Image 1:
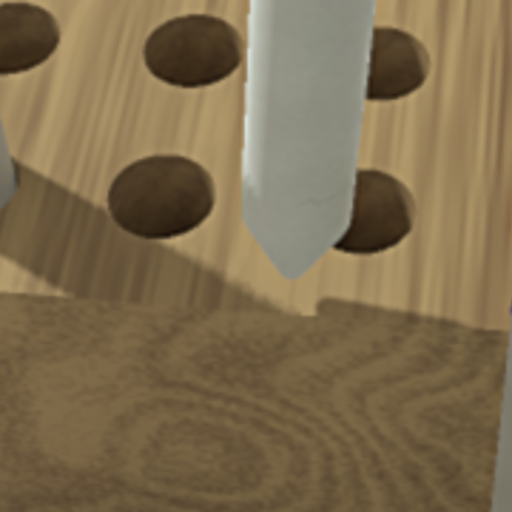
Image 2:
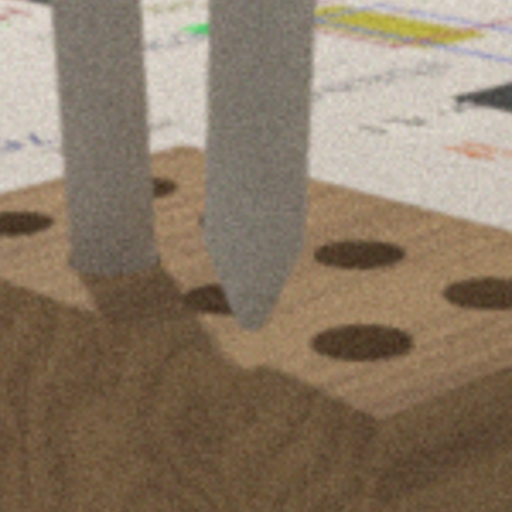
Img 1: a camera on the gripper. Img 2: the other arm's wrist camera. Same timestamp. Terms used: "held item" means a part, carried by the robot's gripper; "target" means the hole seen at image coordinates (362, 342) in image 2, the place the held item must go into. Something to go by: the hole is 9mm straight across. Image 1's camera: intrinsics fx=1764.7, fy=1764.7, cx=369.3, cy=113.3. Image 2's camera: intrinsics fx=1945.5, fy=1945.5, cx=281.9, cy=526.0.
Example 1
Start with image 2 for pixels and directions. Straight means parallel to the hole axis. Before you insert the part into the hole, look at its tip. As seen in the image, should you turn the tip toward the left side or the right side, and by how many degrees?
The right side, 4 degrees

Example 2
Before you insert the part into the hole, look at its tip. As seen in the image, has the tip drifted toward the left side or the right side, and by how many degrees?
The left side, 4 degrees

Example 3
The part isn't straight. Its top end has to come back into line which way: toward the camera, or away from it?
away

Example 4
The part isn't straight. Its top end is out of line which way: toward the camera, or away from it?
toward

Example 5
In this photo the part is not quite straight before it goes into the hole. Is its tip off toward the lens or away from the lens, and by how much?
Away from the lens, 2°

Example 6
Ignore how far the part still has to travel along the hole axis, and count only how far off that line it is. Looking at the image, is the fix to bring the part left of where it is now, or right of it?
The fix is to bring it right.

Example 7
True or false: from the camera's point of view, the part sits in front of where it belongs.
True

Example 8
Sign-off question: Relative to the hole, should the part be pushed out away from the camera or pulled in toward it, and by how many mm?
Out away from the camera, 2.3 mm

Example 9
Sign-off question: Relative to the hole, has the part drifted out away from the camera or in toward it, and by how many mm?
In toward the camera, 2.3 mm
